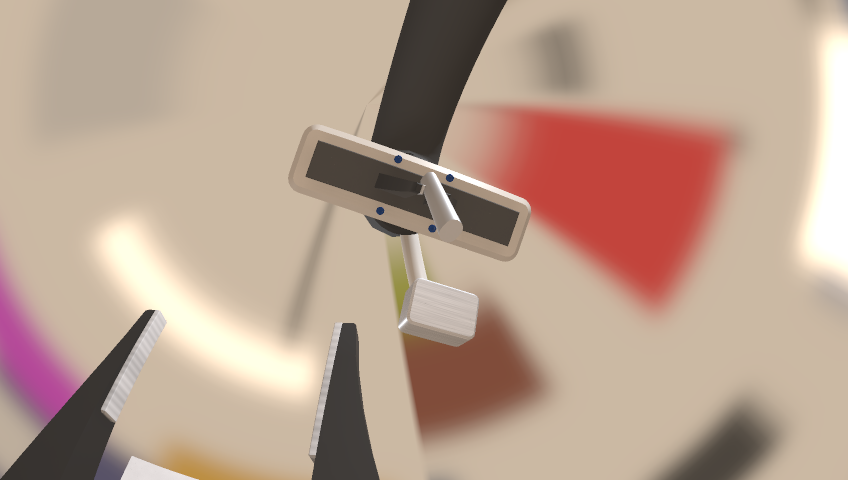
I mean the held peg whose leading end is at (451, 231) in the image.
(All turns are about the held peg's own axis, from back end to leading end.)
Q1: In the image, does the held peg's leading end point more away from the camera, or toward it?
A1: toward
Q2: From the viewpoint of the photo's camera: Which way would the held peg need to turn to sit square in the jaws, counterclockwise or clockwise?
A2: counterclockwise
